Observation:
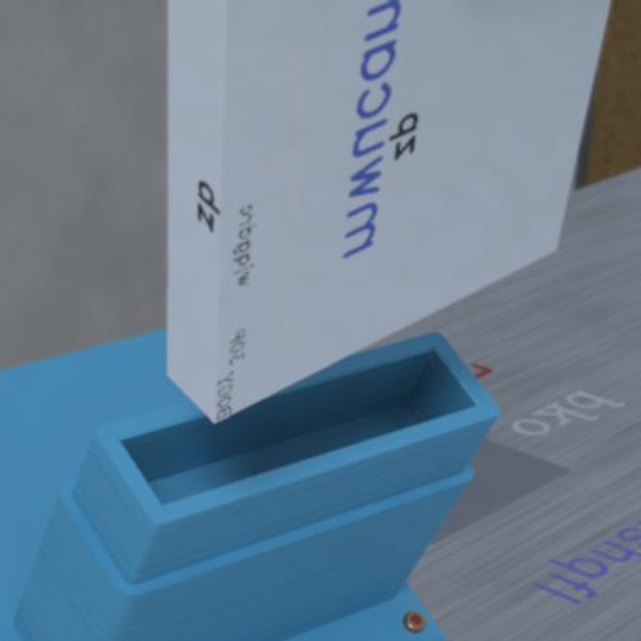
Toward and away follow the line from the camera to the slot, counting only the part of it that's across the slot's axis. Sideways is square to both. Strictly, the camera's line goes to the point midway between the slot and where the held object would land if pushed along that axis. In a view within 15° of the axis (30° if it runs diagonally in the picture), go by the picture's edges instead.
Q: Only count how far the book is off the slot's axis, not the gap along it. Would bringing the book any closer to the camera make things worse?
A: Yes
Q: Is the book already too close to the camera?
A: Yes
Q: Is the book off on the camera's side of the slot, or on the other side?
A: the camera's side
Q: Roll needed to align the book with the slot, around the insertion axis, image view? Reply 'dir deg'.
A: cw 4
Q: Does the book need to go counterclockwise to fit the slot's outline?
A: No
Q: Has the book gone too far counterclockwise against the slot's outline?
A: Yes
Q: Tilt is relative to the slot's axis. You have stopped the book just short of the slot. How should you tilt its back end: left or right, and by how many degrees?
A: Right, 15°
